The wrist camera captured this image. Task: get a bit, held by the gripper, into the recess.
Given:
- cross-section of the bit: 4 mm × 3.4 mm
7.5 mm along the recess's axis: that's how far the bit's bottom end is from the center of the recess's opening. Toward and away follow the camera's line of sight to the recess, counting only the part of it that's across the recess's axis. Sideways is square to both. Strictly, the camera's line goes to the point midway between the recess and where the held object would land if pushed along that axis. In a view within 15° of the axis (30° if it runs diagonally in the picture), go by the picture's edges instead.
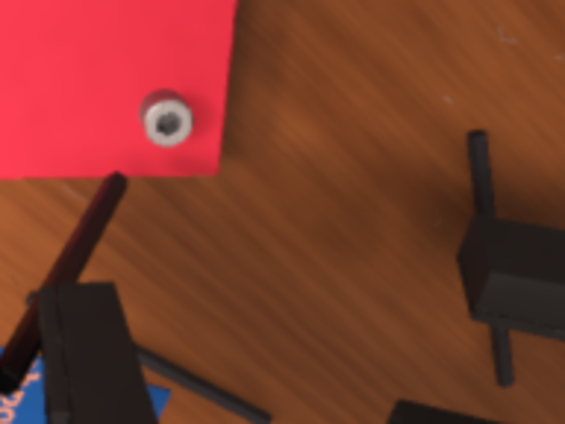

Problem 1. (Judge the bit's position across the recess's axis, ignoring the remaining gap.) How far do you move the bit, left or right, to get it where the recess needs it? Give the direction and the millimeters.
11.4 mm right

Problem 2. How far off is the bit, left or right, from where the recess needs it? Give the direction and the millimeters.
11.4 mm left

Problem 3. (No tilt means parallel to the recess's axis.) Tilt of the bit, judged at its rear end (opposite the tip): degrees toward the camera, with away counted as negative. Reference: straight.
12°

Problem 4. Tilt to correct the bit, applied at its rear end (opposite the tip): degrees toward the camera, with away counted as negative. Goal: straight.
-12°

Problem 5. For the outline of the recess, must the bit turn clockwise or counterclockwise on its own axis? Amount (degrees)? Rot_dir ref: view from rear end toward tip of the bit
Hard to tell from this view: somewhere between 29 degrees clockwise and 3 degrees counterclockwise. A closer look or another angle would help.

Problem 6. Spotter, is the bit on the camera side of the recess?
No

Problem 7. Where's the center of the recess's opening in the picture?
(169, 124)

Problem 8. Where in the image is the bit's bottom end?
(117, 181)

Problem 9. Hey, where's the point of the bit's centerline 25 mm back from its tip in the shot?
(80, 246)

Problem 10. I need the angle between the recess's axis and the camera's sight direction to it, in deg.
26

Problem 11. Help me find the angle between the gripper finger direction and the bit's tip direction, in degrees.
18

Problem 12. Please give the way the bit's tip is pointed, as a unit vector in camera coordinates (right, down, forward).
[0.30, -0.37, 0.88]

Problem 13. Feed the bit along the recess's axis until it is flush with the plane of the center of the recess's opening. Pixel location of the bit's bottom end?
(110, 161)
